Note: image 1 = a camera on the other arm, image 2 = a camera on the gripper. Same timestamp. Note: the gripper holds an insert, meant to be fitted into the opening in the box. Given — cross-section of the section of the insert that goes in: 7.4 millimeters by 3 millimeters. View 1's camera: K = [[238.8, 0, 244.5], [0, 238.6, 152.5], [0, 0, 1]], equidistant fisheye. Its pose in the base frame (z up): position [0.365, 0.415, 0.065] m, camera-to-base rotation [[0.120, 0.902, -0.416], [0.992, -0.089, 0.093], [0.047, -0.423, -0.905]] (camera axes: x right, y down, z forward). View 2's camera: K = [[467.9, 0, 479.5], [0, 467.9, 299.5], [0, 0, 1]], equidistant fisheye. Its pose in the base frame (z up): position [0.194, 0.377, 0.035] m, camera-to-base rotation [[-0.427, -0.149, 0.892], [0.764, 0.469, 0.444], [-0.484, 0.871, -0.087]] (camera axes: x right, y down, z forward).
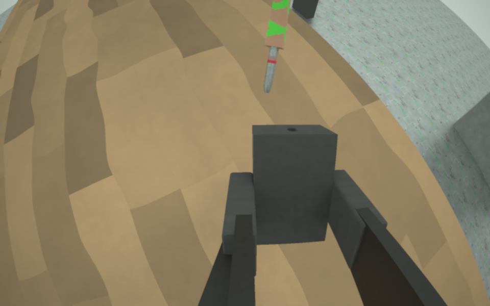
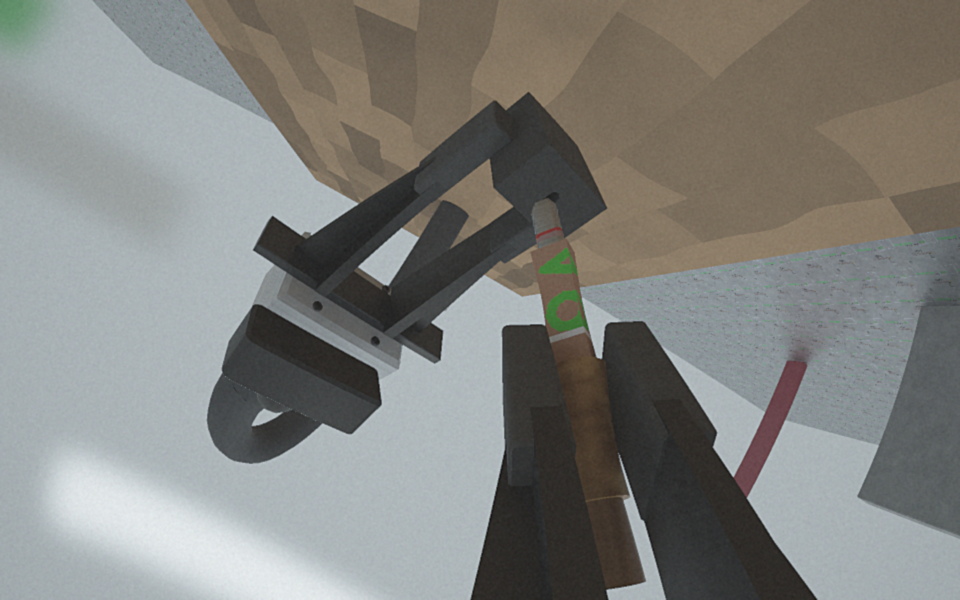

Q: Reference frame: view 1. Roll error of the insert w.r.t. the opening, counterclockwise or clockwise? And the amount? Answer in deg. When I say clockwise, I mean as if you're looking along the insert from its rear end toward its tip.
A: clockwise, 14 degrees
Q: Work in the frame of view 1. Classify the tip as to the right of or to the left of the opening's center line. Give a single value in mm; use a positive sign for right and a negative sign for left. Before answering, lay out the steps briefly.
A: Tip at (266, 92), opening at (292, 129)
Gap along the axis ≈ 14.9 mm
Pushed straight in, it lands at (267, 128)
Its miss has a component of 25.1 px left
Scale that way ≈ 2.47 px/mm
Offset = 25.1 / 2.47 = 10.2 mm
So: -10.2
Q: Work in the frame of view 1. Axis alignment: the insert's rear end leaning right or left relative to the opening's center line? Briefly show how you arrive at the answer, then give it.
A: Tip at (266, 92)
30 mm back along its center line: (279, 18)
If it were straight, that would be at (265, 19)
The difference has a component of 14.0 px right
At about 2.55 px/mm, that's 14.0 / 2.55 = 5.5 mm
Its rear end leans asin(5.5 / 30) = 11° that way, so its tip points left
So: right
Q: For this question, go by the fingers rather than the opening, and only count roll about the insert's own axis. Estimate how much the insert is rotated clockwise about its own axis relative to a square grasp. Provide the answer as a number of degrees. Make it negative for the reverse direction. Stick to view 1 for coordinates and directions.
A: -27
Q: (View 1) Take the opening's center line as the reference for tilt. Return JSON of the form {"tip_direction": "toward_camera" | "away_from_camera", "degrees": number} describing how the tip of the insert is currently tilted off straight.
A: {"tip_direction": "away_from_camera", "degrees": 6}
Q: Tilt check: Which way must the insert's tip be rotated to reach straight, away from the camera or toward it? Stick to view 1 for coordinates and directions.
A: The tip must be rotated 6° toward the camera.
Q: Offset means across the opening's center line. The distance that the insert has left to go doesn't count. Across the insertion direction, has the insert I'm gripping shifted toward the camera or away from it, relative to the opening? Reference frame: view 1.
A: It has shifted away from the camera.
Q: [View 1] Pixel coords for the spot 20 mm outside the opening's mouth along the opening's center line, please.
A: (292, 79)
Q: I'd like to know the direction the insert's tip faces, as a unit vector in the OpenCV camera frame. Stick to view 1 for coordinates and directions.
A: [-0.15, 0.91, 0.38]
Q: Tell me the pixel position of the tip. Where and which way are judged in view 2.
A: (542, 202)
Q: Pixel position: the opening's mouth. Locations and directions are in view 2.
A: (549, 200)
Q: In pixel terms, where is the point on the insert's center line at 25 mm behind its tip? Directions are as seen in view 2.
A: (556, 272)
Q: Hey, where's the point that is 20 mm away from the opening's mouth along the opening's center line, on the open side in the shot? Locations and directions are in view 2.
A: (560, 238)
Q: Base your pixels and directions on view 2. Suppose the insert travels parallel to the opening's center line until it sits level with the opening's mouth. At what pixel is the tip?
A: (535, 176)
